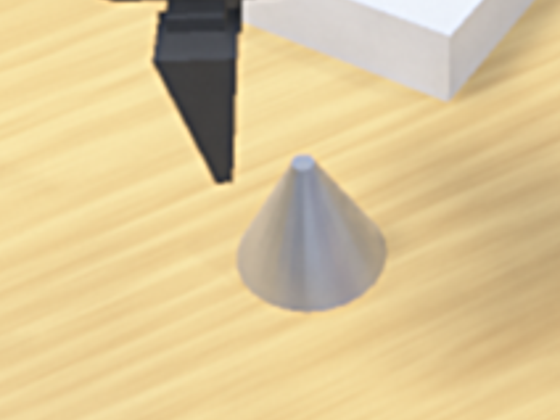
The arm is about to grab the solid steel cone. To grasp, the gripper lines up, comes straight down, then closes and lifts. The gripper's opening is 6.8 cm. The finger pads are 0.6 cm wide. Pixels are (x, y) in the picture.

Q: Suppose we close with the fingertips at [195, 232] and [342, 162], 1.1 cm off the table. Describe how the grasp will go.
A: A finger catches its edge, and pushes it aside.
